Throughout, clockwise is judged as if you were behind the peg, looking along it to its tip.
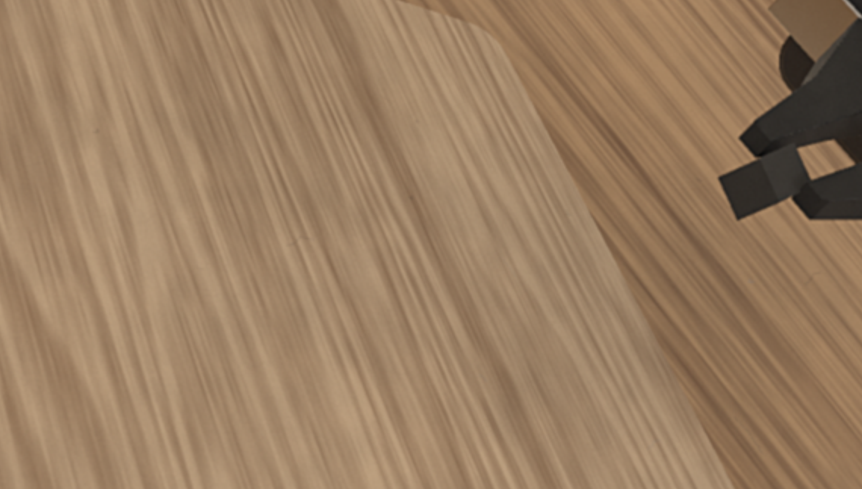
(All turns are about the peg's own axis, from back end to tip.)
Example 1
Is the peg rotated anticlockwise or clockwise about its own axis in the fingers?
anticlockwise
